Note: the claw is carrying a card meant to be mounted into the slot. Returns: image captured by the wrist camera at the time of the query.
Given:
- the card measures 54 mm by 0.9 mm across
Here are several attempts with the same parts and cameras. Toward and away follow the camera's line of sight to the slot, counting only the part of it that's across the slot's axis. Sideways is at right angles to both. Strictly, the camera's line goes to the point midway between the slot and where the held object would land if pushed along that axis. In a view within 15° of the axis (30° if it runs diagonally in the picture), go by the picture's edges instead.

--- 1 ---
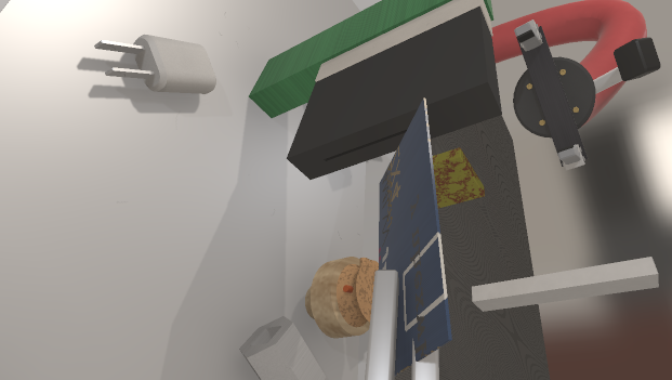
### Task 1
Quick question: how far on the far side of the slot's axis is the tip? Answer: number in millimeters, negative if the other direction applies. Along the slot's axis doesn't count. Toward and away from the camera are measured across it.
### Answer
-11
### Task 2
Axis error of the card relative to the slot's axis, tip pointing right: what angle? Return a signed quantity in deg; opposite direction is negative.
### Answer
-7
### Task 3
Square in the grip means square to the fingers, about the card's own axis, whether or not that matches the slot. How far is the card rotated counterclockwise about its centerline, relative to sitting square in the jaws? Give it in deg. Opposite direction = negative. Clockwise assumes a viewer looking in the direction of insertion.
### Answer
-22
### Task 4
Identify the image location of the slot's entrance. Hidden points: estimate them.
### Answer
[371, 143]
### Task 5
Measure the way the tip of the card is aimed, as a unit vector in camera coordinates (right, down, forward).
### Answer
[-0.07, -0.80, 0.60]
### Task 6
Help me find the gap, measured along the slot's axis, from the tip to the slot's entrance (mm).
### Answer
9

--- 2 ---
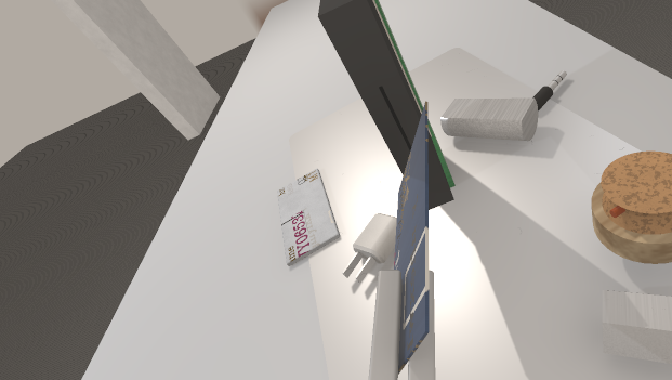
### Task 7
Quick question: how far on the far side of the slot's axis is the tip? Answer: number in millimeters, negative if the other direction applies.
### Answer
2
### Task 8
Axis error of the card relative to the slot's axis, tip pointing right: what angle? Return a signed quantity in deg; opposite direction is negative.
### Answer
12
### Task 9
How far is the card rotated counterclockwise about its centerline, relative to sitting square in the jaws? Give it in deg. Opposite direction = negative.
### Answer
-13
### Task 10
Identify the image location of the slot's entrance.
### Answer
[406, 140]
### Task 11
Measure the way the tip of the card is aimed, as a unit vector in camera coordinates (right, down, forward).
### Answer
[0.00, -0.76, 0.65]
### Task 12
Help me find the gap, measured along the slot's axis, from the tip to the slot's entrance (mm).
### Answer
6

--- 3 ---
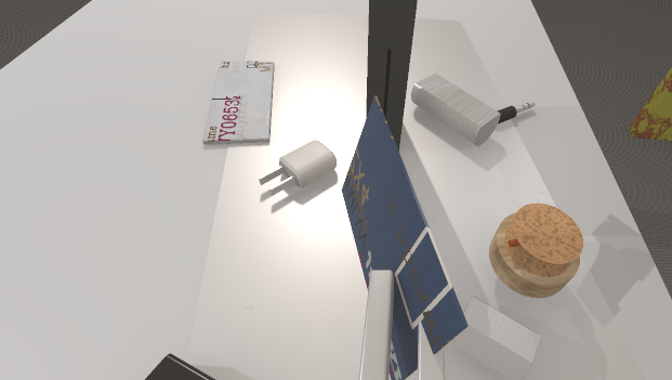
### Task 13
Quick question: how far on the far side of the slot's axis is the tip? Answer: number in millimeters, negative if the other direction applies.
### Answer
3
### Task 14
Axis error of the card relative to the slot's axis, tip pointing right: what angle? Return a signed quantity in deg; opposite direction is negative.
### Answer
-20
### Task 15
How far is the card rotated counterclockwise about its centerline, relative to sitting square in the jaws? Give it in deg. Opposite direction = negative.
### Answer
-22
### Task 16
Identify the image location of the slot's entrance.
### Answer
[385, 104]
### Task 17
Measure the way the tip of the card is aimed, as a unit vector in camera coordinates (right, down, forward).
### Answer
[-0.33, -0.77, 0.54]
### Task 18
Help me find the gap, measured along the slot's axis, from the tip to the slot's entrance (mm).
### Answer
28

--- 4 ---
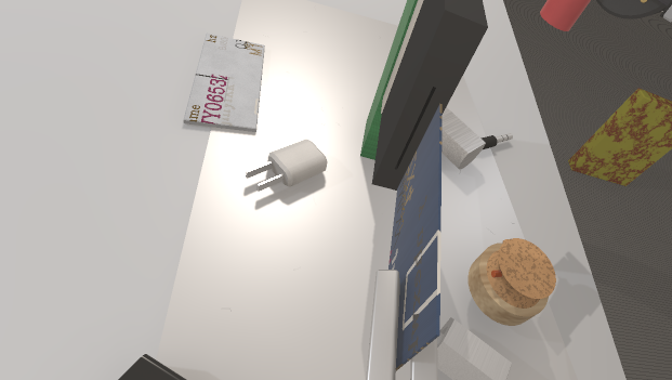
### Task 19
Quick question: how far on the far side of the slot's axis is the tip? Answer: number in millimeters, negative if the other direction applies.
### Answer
-7
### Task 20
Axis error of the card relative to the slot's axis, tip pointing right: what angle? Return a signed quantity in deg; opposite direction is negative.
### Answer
1
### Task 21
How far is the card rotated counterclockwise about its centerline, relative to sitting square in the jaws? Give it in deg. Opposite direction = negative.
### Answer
-20
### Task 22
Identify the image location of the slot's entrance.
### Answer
[413, 132]
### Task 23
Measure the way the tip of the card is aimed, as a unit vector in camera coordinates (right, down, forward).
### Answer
[0.03, -0.76, 0.65]
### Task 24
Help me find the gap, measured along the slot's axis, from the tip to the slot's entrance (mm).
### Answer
20

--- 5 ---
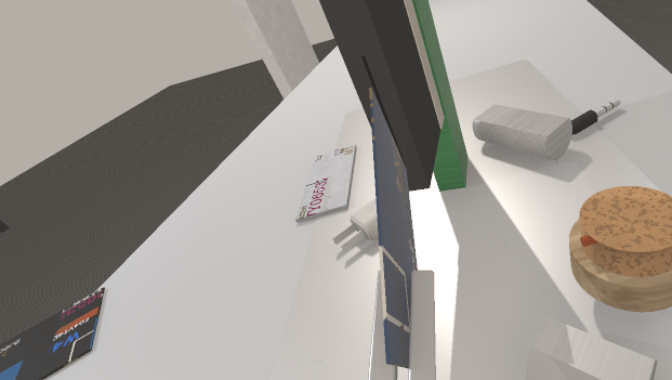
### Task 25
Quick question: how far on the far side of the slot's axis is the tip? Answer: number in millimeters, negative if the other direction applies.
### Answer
-5
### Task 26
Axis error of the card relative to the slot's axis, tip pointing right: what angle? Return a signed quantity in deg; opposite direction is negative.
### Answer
-22
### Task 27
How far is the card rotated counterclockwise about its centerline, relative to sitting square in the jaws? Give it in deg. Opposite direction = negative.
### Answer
11
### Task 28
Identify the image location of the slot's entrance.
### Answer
[385, 115]
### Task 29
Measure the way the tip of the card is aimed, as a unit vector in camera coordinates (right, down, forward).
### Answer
[-0.12, -0.86, 0.49]
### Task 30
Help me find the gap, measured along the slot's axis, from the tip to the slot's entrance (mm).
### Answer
20
